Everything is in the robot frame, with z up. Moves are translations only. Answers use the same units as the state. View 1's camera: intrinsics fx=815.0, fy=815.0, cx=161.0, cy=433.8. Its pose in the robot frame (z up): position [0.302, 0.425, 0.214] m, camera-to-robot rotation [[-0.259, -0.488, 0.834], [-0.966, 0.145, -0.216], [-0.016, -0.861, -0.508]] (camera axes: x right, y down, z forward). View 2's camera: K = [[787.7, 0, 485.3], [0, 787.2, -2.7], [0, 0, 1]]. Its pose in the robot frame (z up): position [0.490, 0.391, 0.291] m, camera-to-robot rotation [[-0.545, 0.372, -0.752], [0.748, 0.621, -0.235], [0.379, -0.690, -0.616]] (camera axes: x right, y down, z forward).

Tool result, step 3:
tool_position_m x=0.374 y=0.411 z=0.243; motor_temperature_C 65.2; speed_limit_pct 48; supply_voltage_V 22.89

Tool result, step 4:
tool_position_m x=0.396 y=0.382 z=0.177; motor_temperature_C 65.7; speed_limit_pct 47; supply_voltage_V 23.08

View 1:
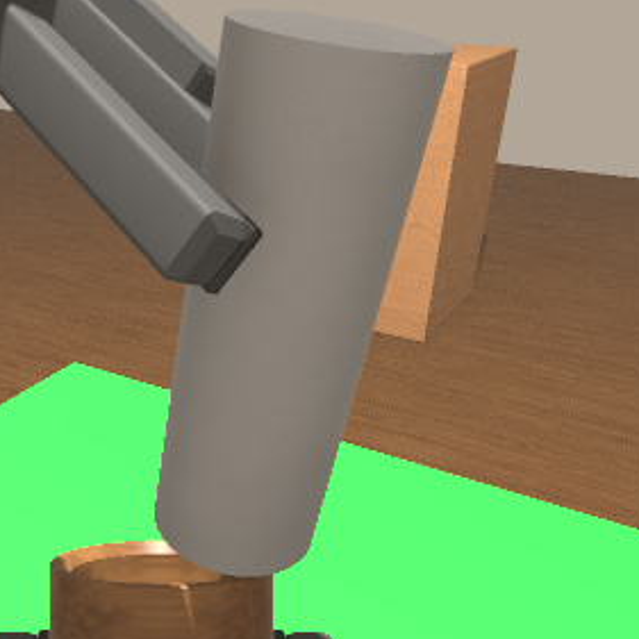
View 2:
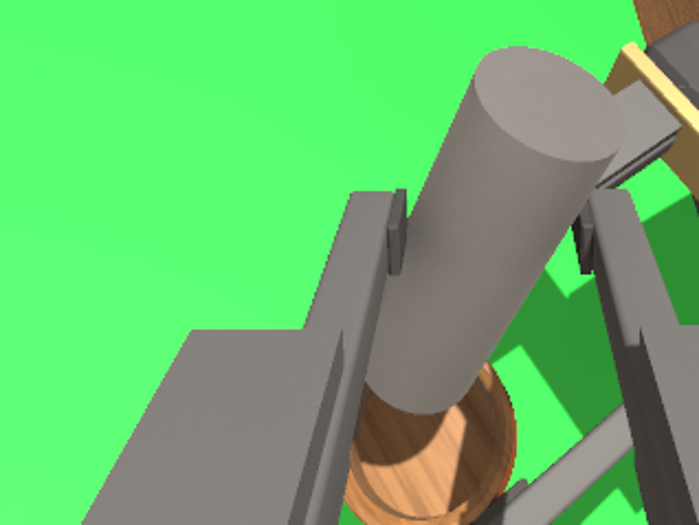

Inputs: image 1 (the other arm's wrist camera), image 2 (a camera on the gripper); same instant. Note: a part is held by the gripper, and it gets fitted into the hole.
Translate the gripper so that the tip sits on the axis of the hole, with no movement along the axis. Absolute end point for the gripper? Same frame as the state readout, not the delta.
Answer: x=0.405 y=0.392 z=0.174
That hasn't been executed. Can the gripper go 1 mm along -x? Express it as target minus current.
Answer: x=-0.001 y=0.000 z=0.000
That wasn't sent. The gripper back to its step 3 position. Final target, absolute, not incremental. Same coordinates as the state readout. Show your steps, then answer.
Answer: Now at x=0.396 y=0.382 z=0.177
Move by x=-0.022 y=0.029 z=0.066
x: 0.396 - 0.022 = 0.374
y: 0.382 + 0.029 = 0.411
z: 0.177 + 0.066 = 0.243
Answer: x=0.374 y=0.411 z=0.243
